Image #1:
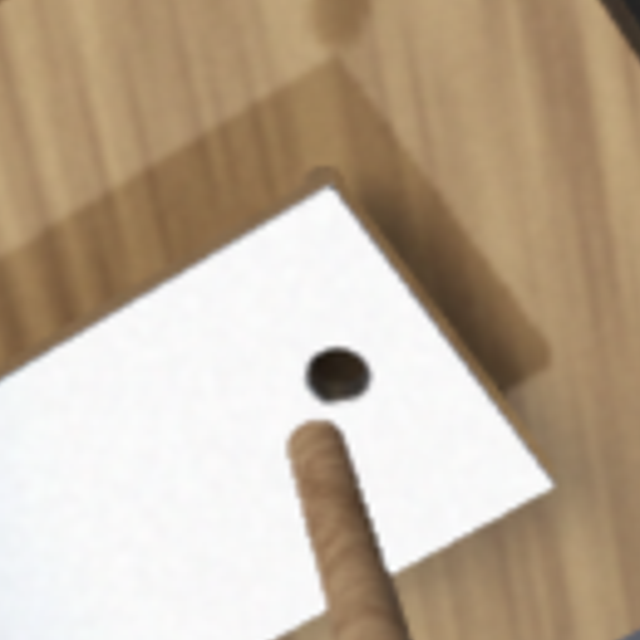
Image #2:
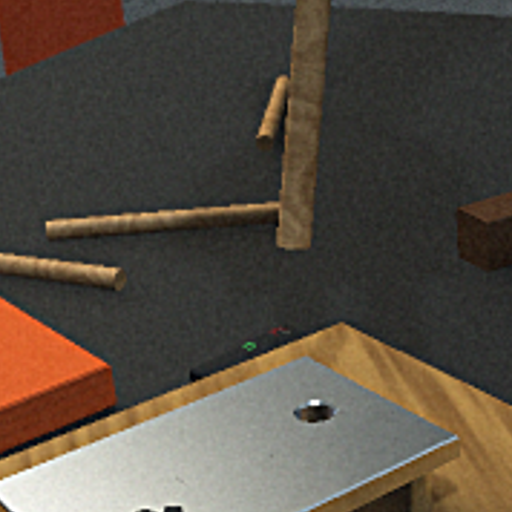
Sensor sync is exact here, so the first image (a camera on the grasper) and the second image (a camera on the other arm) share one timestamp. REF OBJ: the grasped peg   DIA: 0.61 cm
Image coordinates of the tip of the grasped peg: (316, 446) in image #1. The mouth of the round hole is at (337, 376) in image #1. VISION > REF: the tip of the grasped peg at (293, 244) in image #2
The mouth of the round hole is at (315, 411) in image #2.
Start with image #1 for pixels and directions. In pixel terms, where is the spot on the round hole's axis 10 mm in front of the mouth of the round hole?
(334, 425)
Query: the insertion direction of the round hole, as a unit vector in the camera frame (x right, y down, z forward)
[0.00, -0.36, 0.93]
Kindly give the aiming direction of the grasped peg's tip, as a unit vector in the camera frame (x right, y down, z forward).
[-0.17, -0.24, 0.96]
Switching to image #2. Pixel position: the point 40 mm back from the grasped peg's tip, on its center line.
(311, 23)
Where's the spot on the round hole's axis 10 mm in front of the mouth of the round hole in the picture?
(310, 362)
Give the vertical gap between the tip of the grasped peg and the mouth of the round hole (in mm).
29 mm
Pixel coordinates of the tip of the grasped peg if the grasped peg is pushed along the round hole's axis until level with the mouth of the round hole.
(308, 387)
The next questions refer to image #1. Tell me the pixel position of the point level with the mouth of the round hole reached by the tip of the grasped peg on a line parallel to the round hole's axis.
(329, 299)
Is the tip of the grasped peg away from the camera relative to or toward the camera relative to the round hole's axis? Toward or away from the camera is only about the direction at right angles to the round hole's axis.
Toward
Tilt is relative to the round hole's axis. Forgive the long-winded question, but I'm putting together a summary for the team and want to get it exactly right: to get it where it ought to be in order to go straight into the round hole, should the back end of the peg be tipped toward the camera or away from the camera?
Away
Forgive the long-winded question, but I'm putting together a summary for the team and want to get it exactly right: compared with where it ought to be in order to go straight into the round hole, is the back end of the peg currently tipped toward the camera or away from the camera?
Toward
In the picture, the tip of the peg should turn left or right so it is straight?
right
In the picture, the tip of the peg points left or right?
left
